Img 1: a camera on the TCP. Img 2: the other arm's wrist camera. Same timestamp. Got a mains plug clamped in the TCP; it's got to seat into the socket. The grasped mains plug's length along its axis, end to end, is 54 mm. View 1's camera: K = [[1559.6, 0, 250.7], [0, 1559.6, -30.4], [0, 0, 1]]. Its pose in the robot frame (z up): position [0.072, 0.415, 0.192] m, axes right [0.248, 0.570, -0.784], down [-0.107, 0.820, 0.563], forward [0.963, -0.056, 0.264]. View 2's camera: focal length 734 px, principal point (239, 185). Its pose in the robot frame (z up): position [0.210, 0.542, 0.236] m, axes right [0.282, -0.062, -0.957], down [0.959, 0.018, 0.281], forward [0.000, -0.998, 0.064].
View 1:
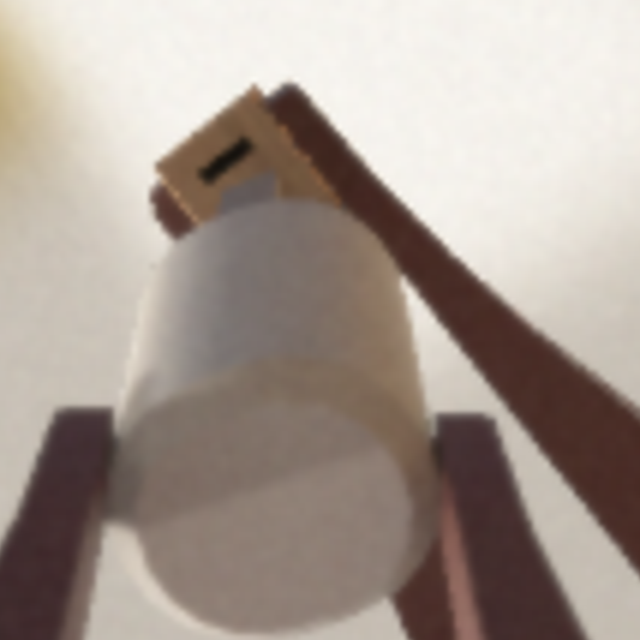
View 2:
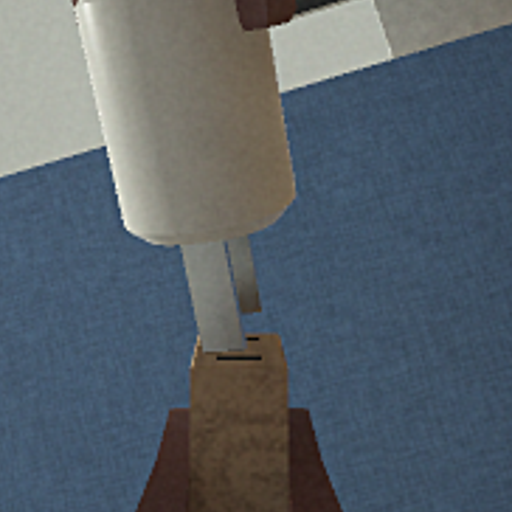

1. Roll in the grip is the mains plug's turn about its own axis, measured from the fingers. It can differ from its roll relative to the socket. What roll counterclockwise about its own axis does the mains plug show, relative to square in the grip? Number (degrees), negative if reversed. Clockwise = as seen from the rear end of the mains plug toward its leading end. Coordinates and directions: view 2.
25
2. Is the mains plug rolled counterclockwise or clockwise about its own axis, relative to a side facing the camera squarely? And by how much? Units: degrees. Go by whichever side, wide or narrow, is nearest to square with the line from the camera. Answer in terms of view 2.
clockwise, 18°
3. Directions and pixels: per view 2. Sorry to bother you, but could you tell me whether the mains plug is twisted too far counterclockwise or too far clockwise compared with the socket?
Clockwise
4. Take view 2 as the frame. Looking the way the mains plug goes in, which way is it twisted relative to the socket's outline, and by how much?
Clockwise, 14°
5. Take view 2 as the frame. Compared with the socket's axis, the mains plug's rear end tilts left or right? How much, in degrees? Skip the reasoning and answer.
left, 10°
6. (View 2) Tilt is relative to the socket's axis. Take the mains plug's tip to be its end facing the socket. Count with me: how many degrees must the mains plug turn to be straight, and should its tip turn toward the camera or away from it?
13 degrees, toward the camera.
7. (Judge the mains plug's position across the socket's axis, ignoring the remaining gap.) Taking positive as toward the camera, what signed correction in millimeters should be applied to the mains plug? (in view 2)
-3 mm
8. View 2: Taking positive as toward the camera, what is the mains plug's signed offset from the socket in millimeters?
+3 mm
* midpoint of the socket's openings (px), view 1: (262, 206)
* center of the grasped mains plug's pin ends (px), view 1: (275, 235)
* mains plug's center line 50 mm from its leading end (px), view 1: (272, 493)
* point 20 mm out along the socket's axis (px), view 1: (260, 225)
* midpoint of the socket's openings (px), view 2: (239, 347)
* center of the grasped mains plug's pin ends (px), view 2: (235, 330)
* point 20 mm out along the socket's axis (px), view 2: (239, 220)
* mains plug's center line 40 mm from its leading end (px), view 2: (183, 71)
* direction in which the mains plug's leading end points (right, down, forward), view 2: [0.18, 0.95, 0.24]
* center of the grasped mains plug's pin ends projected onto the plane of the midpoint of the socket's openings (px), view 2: (235, 352)
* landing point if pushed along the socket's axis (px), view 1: (275, 231)
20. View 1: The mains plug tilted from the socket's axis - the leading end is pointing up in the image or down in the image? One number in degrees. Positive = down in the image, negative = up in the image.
-17
